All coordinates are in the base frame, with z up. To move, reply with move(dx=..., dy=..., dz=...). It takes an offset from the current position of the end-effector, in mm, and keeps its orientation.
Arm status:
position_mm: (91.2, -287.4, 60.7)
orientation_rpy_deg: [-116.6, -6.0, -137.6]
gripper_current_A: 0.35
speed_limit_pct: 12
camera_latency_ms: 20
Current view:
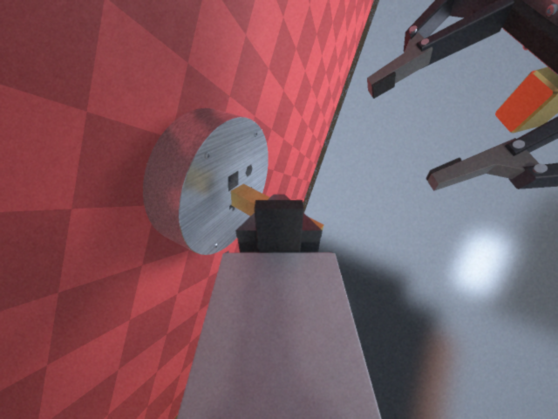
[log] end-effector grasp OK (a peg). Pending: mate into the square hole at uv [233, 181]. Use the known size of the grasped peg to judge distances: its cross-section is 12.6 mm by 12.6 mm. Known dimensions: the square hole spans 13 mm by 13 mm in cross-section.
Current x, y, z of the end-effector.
(91.2, -287.4, 60.7)

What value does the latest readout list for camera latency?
20 ms

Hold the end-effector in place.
move(dx=0.0, dy=0.0, dz=0.0)
